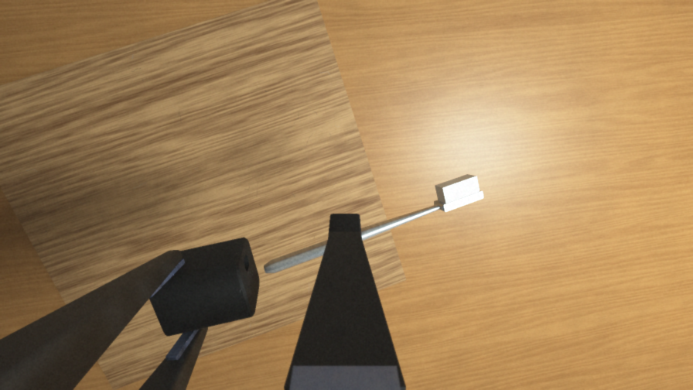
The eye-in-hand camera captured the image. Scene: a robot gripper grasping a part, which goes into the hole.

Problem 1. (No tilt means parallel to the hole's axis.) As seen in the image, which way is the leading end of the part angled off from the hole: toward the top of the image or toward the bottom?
bottom
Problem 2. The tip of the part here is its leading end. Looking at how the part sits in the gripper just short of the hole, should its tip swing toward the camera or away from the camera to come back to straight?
Its tip should swing 5° away from the camera.
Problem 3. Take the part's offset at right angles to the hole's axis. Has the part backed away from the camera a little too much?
Yes
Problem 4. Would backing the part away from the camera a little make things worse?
Yes
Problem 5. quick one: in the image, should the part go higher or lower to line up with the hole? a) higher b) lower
a
